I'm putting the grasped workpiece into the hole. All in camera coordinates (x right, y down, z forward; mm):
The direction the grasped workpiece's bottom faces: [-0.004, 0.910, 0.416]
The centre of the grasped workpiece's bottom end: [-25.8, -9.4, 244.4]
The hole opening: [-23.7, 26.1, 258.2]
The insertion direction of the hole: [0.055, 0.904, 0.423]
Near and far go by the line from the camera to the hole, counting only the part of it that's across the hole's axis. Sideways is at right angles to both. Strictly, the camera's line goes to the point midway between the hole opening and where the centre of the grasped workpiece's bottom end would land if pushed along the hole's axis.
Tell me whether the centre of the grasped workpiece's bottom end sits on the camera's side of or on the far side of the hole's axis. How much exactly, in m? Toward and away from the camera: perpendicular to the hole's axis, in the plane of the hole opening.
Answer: Far side, 0.0026 m
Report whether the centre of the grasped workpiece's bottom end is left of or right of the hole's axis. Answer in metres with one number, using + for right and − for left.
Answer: 0.0003
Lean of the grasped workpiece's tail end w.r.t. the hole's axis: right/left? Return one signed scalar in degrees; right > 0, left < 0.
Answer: 3
